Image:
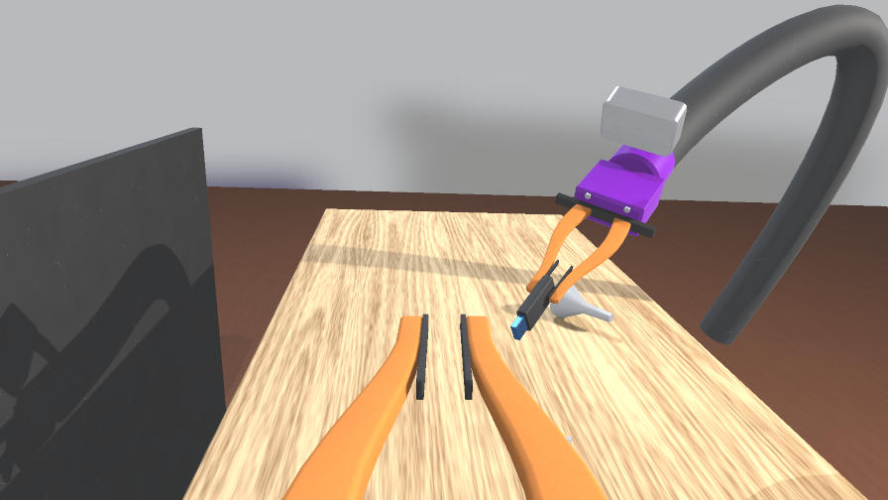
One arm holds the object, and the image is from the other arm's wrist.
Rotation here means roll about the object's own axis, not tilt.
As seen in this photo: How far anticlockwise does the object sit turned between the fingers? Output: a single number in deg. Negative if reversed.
+17.7
